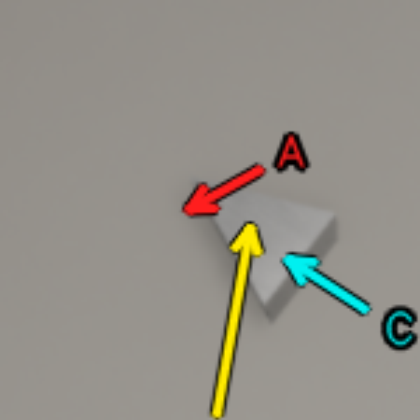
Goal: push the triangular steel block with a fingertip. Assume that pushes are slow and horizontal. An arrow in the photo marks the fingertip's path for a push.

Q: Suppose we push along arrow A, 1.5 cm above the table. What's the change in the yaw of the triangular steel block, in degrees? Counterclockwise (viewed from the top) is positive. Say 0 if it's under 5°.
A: 22
